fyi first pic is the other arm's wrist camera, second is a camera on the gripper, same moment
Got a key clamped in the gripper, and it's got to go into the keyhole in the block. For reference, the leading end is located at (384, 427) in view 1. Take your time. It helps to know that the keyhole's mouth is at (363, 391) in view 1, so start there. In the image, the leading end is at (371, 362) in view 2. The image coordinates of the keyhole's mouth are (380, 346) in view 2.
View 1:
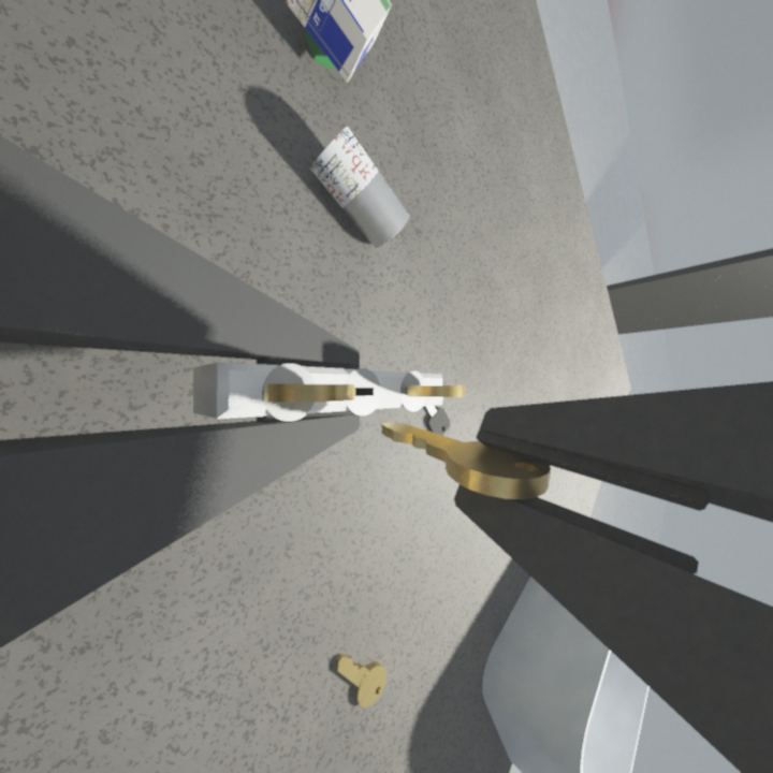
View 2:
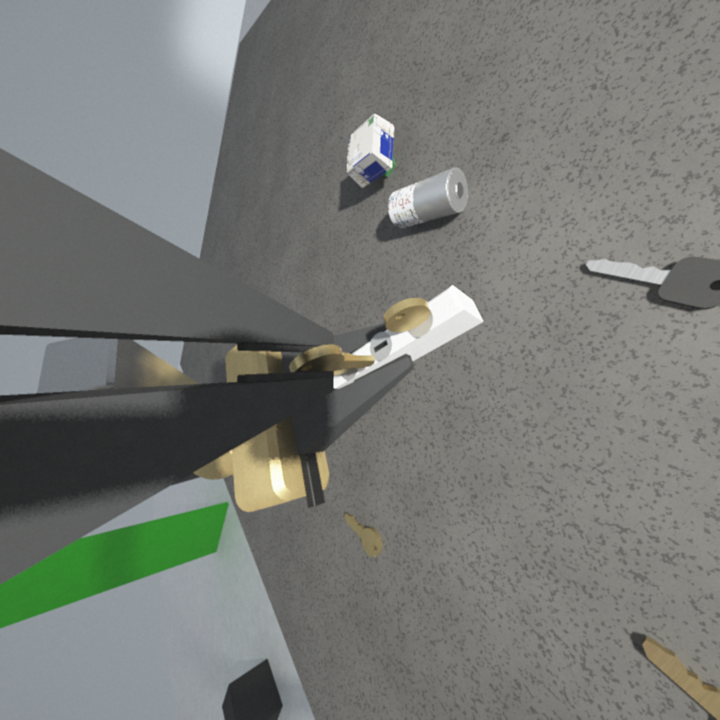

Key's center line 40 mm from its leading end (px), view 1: (526, 476)
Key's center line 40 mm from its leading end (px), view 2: (304, 363)

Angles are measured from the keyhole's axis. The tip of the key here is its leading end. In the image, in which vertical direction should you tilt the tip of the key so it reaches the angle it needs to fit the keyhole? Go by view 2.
Down

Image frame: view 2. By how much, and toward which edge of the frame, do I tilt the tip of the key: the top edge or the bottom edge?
6.7° toward the bottom edge
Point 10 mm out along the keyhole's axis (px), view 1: (385, 391)
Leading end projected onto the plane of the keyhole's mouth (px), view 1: (361, 424)
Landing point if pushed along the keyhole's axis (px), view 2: (385, 365)

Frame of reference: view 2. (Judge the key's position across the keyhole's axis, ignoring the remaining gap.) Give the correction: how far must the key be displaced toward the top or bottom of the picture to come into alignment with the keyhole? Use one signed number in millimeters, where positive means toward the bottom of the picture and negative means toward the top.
-8.7 mm
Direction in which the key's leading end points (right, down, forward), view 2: [0.61, 0.00, 0.79]
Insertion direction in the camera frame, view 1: [-0.70, 0.02, 0.71]
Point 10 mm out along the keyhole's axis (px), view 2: (367, 342)

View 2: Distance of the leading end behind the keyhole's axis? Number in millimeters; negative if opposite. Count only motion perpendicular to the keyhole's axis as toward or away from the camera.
-5.6

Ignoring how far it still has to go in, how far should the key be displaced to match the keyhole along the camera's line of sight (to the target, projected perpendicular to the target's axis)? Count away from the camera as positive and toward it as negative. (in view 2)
+5.6 mm

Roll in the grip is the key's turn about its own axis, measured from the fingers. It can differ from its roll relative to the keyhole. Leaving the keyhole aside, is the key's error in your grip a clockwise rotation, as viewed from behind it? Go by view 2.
No

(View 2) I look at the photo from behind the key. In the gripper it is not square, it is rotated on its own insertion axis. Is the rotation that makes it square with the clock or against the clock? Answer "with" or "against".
with
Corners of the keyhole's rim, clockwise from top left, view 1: (351, 386), (374, 386), (374, 396), (351, 396)

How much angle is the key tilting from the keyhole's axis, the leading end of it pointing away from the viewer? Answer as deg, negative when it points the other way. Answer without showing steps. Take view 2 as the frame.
+5.5

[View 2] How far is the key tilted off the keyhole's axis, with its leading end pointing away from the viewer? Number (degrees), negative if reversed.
+5.5
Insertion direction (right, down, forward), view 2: [0.66, 0.14, 0.74]
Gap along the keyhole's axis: 10.7 mm

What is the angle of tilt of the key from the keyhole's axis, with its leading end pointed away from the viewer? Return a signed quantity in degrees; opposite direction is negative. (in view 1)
-1.1
